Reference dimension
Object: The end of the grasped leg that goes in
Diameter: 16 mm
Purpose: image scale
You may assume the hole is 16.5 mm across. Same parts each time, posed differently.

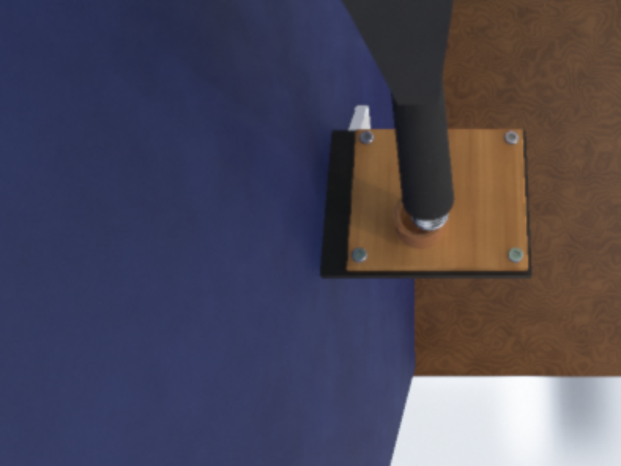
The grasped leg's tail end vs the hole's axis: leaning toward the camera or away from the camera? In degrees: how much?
Away, 10°
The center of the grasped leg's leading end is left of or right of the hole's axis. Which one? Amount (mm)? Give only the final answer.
Right, 4.3 mm
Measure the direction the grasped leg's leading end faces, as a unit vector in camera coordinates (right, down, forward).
[0.01, 0.50, 0.87]
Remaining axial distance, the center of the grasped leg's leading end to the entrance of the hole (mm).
4.2 mm

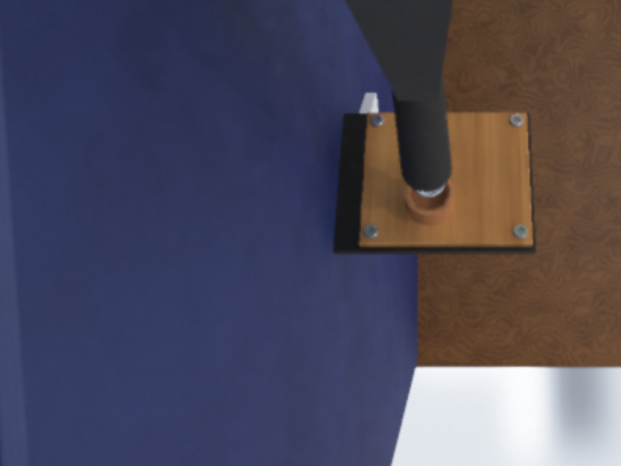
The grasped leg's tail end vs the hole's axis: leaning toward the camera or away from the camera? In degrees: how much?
0°
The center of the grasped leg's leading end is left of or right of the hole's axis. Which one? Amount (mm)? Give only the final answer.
Right, 0.2 mm
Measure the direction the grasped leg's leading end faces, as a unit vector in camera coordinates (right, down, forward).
[0.00, 0.34, 0.94]
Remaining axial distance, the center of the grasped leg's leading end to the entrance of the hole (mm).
10.4 mm

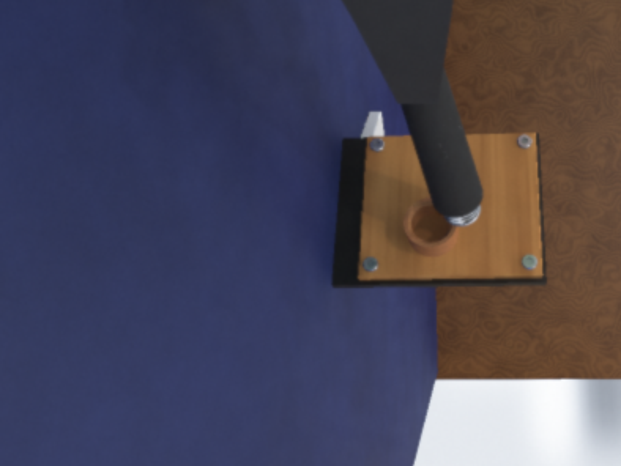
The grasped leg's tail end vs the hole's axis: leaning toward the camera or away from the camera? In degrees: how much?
Away, 11°
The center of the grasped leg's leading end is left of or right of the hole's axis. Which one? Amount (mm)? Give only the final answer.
Right, 13.9 mm
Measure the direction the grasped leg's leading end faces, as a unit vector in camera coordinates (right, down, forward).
[0.17, 0.48, 0.86]
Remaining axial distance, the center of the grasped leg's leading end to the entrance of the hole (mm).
1.7 mm
